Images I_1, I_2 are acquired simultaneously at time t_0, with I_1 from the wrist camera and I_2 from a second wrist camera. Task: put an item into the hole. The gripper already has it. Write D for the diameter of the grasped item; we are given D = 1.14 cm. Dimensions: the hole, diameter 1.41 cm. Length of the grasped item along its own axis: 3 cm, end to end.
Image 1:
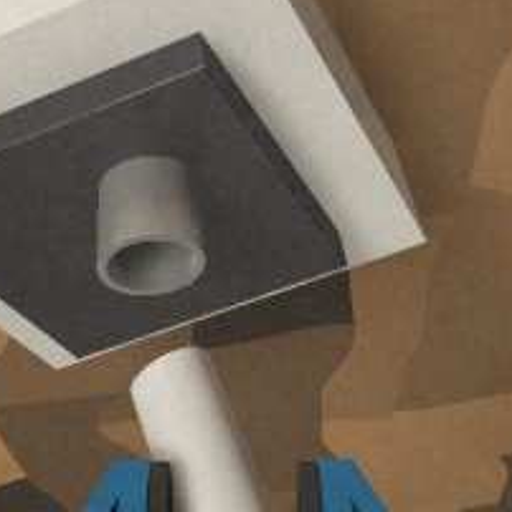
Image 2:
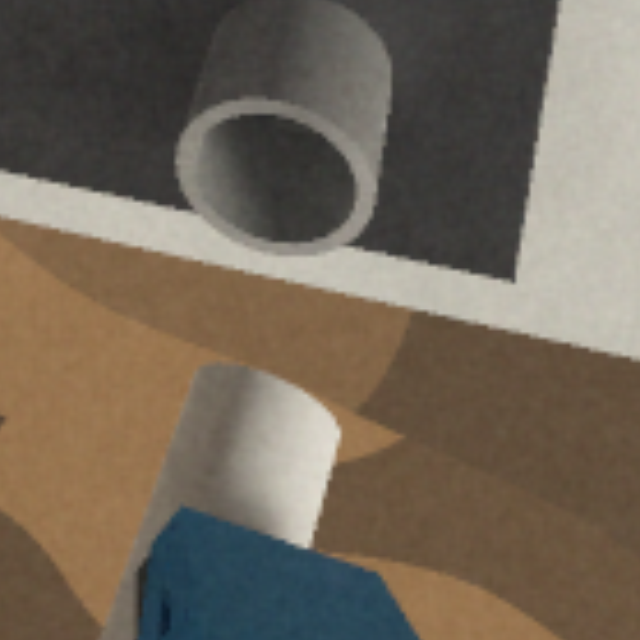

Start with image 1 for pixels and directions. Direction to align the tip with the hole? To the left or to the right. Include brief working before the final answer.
Tip at x=170, y=373, hole at x=151, y=266
Gap along the axis ≈ 18.4 mm
Pushed straight in, it lands at x=164, y=250
Its miss has a component of 13.3 px to the right
Scale that way ≈ 6.39 px/mm
Offset = 13.3 / 6.39 = 2.1 mm
So: Left
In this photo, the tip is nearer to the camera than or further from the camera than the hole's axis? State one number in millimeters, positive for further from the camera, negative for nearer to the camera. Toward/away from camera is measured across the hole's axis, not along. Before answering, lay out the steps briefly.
Image 1: tip at x=170, y=373, hole at x=151, y=266
Image 2: tip at x=265, y=406, hole at x=273, y=179
Let g be the gap along the axis, d the offset away from image 1's camera, and s the offset to the right in image 1
s ≈ 2.1 mm
In image 1 it looks 13.6 mm out along the axis: 0.86 g + 0.51 d = 13.6
In image 2 it looks 3.3 mm across the axis (right is positive): -0.94 d - 0.33 s = 3.3
Solving: g = 18.3 mm, d = -4.2 mm
So: -4.2
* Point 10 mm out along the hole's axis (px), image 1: x=153, y=329
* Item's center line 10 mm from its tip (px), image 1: x=198, y=449
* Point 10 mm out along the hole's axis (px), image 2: x=251, y=272
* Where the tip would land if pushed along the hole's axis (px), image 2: x=304, y=219
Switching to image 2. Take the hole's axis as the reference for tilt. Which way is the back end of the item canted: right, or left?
It's canted left.
